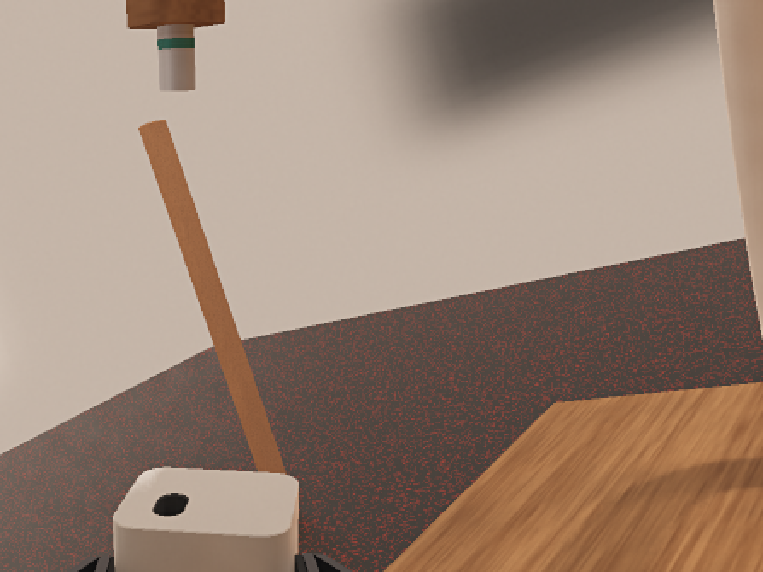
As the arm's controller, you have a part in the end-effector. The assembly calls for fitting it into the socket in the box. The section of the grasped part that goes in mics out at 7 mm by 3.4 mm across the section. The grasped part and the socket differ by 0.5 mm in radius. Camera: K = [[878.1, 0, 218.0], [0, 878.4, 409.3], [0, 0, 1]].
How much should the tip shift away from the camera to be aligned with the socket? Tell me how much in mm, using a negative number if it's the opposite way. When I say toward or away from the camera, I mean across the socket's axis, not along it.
+5.7
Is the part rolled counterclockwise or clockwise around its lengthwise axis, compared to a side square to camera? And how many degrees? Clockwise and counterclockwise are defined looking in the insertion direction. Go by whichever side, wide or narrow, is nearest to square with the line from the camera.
Counterclockwise, 20°
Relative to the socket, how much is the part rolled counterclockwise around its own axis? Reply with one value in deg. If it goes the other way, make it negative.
+31
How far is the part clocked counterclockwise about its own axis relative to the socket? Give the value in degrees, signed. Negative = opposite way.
+31
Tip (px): [177, 90]
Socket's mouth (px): [171, 504]
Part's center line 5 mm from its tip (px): [175, 48]
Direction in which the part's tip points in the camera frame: [0.02, 0.93, 0.35]
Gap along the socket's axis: 60.0 mm
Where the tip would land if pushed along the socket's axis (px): [186, 519]
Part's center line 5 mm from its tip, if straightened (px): [176, 48]
